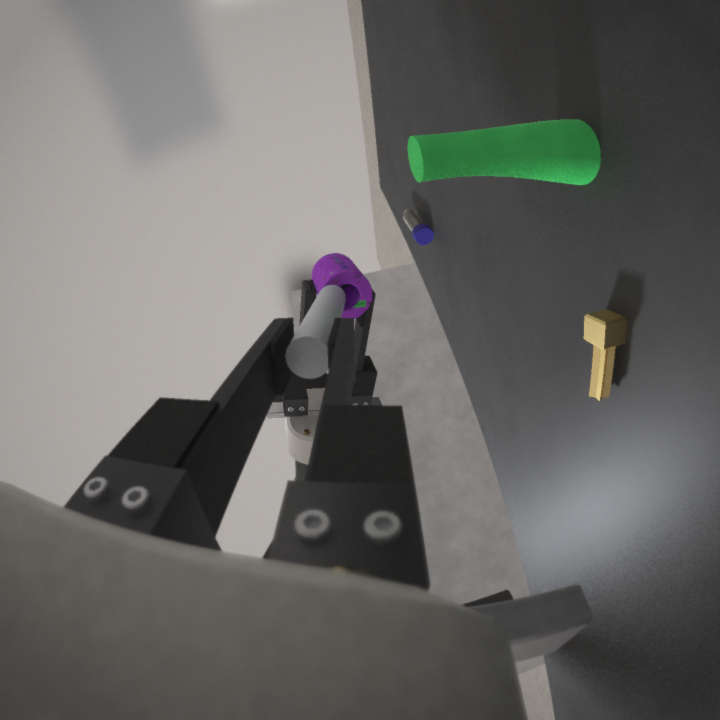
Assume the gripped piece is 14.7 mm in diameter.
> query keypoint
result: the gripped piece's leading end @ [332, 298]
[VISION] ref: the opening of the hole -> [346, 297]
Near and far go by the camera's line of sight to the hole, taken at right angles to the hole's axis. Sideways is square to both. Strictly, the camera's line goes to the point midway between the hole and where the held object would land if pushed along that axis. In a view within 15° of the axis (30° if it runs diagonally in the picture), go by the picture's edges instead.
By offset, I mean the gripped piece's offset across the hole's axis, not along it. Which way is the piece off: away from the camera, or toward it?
toward
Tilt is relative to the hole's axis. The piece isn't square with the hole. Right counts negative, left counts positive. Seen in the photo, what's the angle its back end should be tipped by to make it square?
-10°
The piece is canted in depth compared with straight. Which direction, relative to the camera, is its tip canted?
Away from the camera
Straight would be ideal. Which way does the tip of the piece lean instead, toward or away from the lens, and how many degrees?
Away from the lens, 15°
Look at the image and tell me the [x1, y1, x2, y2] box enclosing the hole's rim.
[333, 284, 360, 309]
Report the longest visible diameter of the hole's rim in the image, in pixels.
27 px
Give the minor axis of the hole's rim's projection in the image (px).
24 px
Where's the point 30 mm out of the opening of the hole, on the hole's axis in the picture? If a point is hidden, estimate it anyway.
[360, 320]
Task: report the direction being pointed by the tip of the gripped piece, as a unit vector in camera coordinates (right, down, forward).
[0.00, -0.40, 0.92]
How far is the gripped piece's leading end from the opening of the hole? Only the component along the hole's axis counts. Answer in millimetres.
2.4 mm
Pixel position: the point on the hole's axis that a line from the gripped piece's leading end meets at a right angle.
[347, 298]
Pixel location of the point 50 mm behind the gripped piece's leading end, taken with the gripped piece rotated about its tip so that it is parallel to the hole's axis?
[353, 344]
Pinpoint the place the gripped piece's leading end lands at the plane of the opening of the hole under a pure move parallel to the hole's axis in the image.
[331, 296]
